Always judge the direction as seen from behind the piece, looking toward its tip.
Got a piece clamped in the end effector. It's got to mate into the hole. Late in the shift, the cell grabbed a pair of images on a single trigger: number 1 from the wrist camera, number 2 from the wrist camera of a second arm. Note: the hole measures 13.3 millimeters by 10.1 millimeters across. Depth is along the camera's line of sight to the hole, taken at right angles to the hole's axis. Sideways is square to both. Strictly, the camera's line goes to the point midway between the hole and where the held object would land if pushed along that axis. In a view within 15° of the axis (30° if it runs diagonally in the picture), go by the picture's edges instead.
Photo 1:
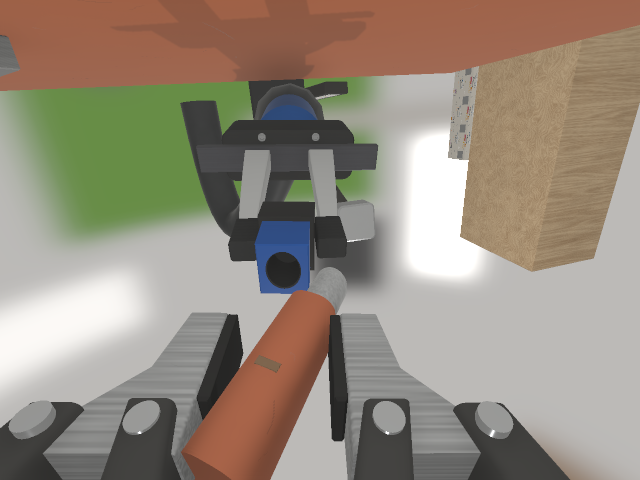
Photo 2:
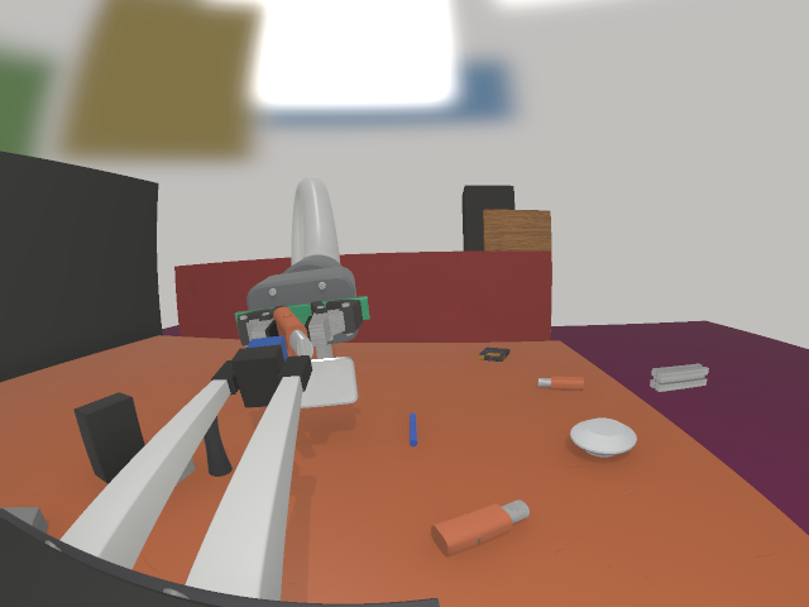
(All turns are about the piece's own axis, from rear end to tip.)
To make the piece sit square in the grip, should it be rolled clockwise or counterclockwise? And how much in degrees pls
Clockwise, 1 degree
